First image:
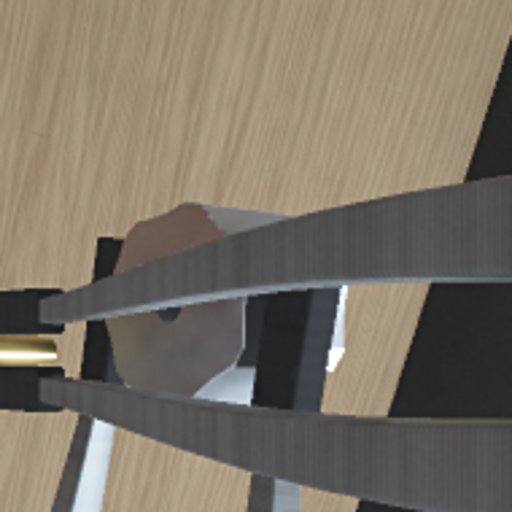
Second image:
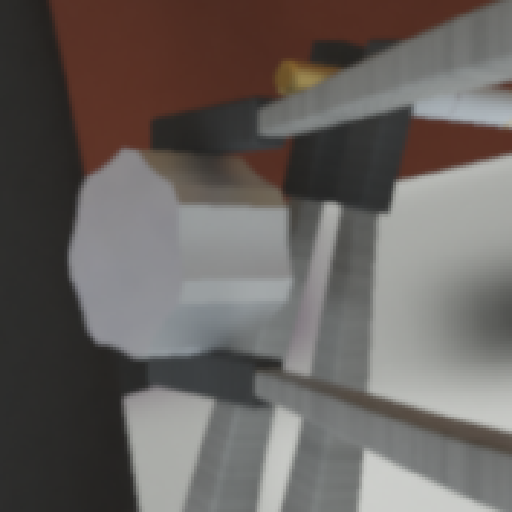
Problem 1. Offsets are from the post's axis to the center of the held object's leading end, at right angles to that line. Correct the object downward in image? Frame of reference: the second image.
No
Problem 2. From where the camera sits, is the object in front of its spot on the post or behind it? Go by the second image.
behind
